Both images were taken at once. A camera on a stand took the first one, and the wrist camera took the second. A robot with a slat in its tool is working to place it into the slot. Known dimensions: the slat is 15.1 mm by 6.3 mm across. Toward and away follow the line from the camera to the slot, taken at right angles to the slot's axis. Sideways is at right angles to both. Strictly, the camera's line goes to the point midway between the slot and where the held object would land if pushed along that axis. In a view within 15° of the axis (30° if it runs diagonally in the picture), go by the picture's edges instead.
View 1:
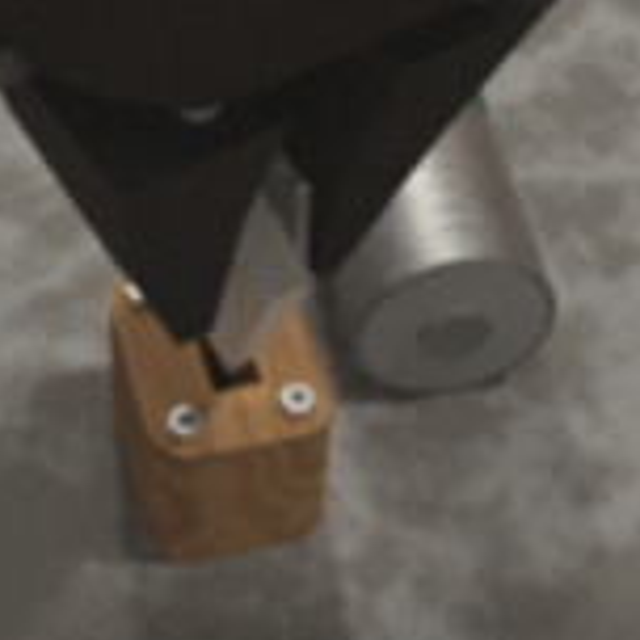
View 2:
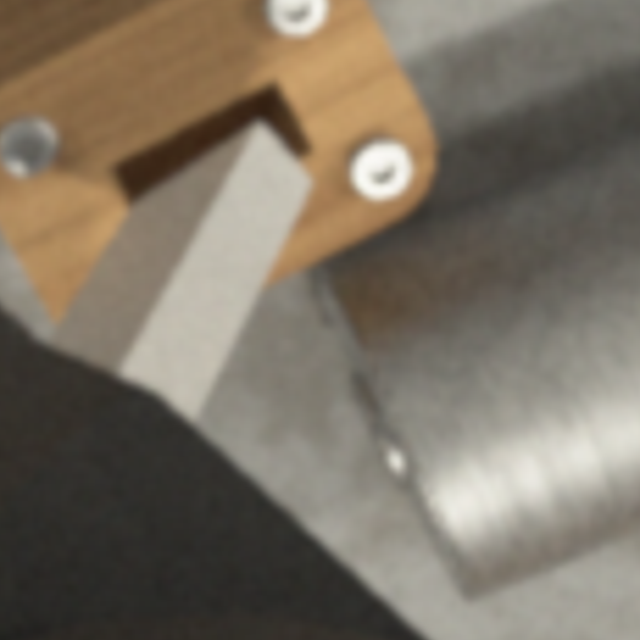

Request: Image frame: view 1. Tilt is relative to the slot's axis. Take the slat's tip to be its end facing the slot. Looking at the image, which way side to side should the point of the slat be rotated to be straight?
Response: Right
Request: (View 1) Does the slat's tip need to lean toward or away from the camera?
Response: It needs to lean toward the camera.
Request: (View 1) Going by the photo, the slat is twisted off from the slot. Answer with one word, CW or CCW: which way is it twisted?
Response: CCW
